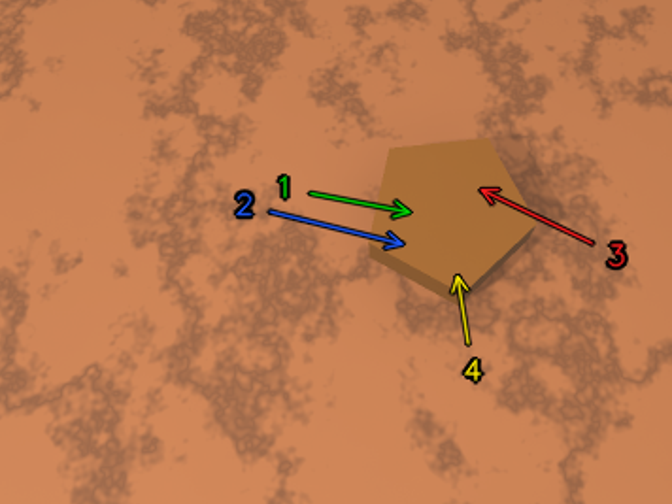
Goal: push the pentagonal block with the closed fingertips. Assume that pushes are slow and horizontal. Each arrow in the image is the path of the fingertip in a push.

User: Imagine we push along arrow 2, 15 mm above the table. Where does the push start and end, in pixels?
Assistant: From (270, 211) to (401, 243)

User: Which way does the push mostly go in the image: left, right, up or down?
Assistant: right

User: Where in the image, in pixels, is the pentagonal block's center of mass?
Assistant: (447, 215)

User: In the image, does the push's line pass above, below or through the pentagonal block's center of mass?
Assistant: Below it

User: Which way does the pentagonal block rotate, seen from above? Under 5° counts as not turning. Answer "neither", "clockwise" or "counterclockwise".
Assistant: counterclockwise
